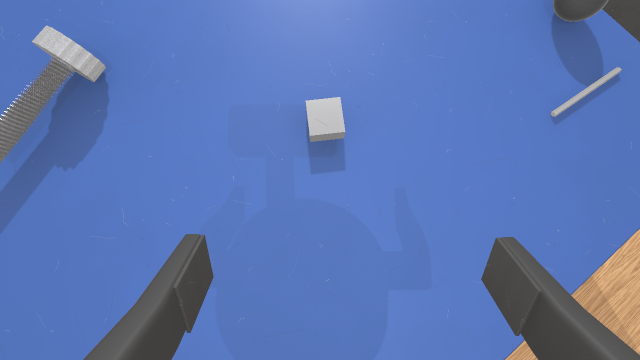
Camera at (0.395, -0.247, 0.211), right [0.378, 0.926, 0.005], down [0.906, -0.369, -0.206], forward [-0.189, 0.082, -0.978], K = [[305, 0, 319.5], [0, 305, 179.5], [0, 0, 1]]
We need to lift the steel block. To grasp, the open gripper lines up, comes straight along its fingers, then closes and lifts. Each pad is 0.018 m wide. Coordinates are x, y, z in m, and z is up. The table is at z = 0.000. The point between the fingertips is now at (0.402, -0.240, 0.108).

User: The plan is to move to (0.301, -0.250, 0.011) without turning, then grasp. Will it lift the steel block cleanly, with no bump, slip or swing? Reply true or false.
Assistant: false
